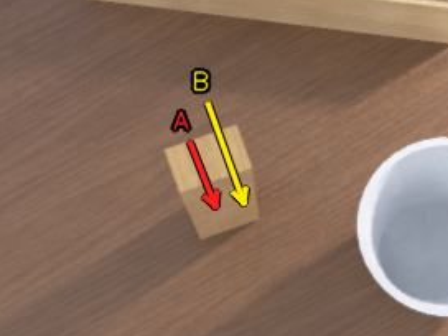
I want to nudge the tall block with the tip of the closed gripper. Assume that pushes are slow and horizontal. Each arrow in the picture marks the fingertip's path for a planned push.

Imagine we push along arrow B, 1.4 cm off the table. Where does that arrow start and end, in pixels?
From [208, 103] to [243, 202]

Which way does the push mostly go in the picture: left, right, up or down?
down

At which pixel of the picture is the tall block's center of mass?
[216, 188]

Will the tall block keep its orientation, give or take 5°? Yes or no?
No
